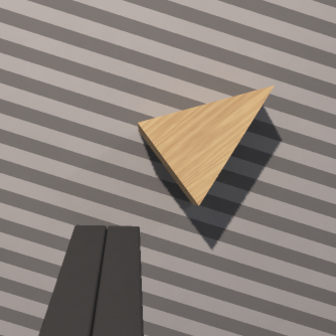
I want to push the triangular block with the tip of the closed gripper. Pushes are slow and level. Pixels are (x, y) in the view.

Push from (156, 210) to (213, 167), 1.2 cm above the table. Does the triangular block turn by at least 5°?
Yes
